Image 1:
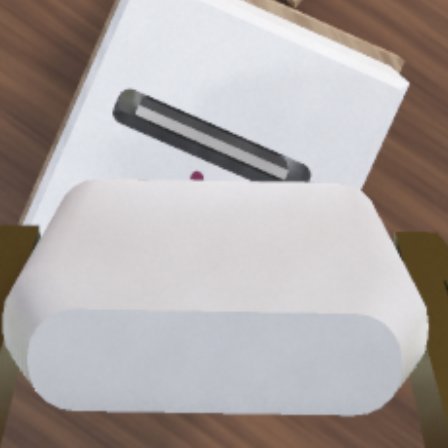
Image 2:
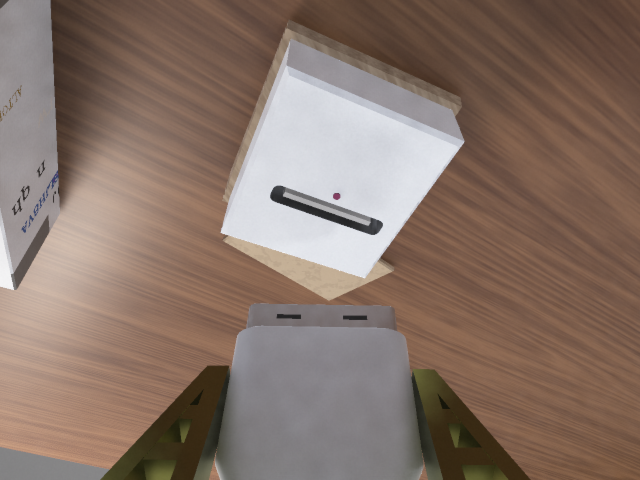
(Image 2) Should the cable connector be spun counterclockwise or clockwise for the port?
Clockwise
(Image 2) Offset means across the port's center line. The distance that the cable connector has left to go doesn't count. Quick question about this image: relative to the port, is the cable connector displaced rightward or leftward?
It's displaced leftward.
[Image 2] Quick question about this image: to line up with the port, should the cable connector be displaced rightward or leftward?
It should be displaced rightward.
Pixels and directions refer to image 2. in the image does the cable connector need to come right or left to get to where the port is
right
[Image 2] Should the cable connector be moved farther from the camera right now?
No
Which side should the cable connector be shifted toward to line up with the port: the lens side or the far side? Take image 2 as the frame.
the lens side
